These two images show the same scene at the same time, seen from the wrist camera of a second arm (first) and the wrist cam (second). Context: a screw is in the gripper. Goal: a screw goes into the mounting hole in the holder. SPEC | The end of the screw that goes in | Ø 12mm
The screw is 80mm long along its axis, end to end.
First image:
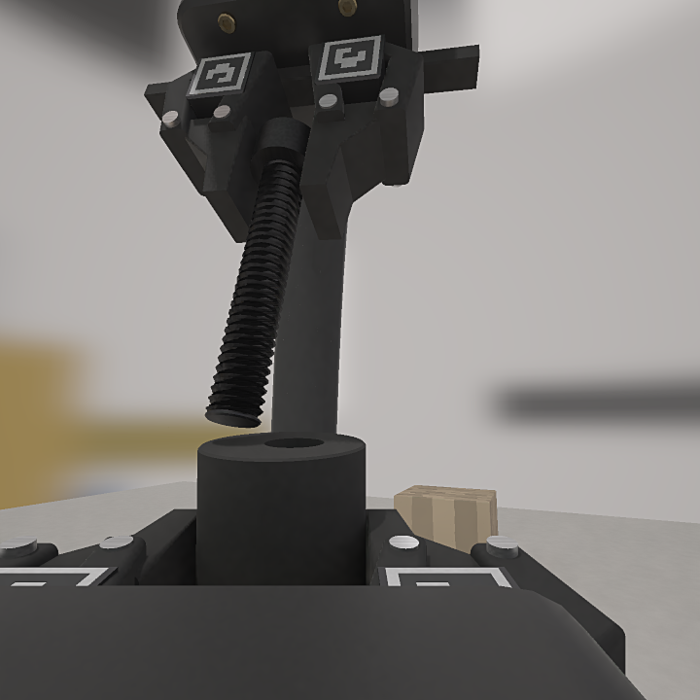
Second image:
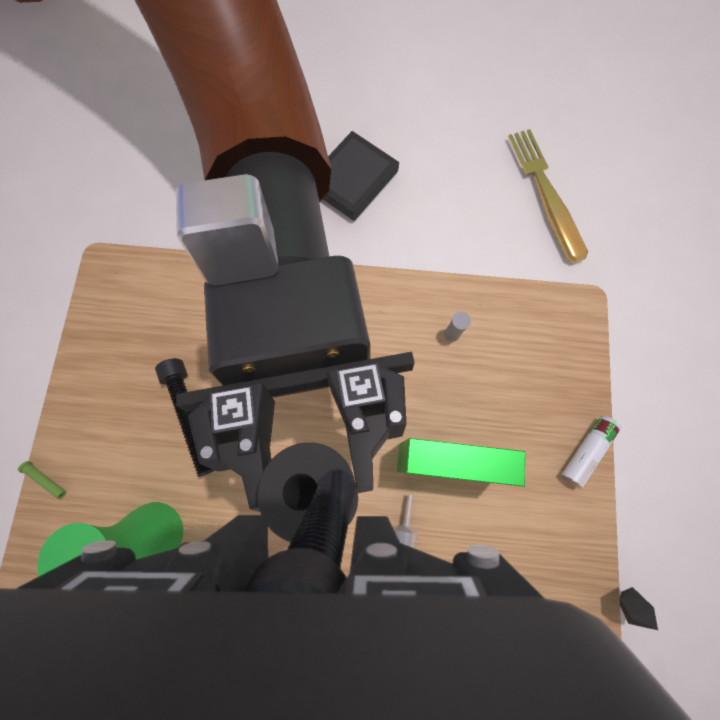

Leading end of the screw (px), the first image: (232,421)
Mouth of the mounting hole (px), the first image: (294,442)
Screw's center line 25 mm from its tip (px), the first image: (254,316)
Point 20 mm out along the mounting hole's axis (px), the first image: (295,346)
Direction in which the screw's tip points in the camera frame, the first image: [-0.10, 0.92, -0.38]
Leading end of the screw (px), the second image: (337,485)
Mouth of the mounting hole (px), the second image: (300,491)
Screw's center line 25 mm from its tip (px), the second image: (329,512)
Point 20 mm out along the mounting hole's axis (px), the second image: (290,487)
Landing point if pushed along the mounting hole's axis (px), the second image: (338,486)
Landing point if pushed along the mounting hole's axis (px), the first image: (232,442)

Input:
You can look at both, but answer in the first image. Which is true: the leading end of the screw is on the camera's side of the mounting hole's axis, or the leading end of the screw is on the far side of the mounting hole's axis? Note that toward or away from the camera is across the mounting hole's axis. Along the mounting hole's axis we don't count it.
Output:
Far side

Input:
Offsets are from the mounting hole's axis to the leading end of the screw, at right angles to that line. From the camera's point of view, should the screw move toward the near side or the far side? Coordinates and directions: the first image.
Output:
Toward the near side.

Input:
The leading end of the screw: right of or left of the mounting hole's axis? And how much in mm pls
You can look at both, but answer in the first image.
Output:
12.7 mm left

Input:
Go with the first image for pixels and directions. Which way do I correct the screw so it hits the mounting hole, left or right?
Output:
right

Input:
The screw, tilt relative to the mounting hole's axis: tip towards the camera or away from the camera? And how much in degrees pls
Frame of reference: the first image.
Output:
19 degrees towards

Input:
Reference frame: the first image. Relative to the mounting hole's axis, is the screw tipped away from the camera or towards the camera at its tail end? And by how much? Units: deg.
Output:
19 degrees away

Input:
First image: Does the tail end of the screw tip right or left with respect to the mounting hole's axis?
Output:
Right

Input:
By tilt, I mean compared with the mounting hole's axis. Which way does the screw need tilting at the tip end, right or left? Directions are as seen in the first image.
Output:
Right
